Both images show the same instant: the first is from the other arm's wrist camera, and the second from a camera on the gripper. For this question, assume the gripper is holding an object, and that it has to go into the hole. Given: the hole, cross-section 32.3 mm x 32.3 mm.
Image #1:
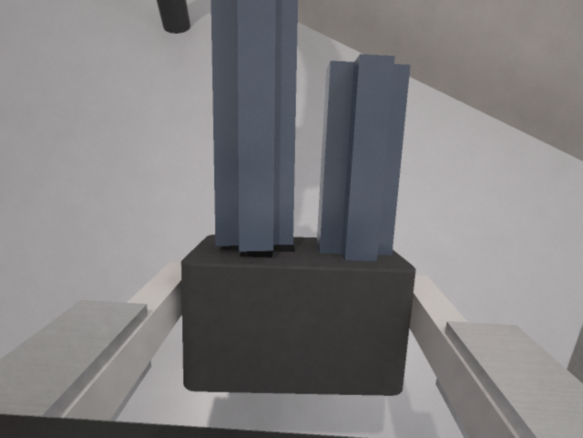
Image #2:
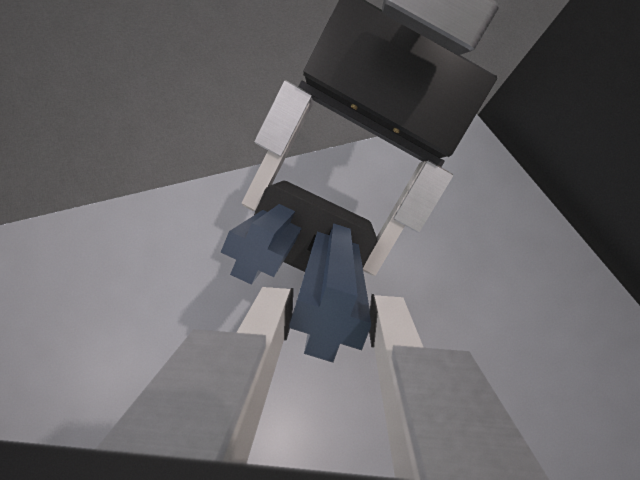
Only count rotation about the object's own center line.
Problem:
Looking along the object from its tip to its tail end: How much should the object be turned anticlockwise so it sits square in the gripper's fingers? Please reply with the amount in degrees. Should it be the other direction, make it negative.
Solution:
-14.0

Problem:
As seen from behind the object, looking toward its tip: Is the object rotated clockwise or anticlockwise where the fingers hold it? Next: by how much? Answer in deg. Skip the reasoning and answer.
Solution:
Clockwise, 14.0 degrees

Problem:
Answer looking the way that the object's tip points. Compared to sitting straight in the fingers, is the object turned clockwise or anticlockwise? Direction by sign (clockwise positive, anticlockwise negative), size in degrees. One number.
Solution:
+14.0
